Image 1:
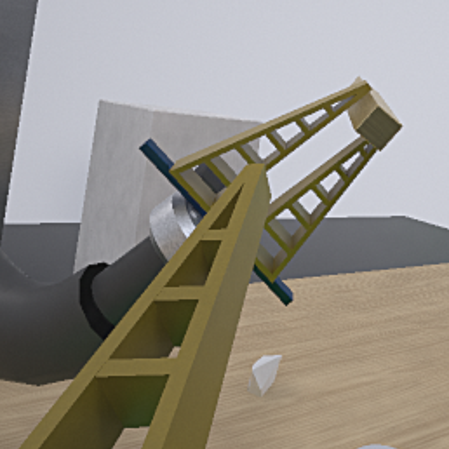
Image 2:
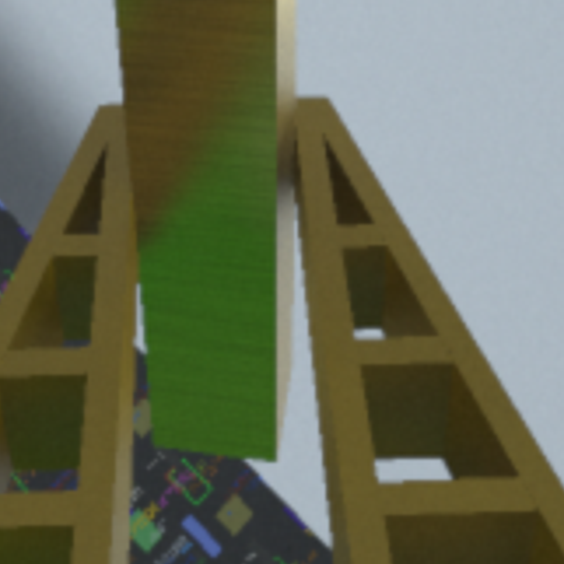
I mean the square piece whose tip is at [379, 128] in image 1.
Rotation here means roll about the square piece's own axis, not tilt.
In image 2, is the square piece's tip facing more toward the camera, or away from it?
Away
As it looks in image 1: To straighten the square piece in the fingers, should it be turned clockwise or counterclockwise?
Clockwise
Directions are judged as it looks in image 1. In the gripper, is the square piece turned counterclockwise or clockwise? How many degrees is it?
Counterclockwise, 11°
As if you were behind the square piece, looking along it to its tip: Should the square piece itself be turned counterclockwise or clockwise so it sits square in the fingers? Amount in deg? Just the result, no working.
Counterclockwise, 11°
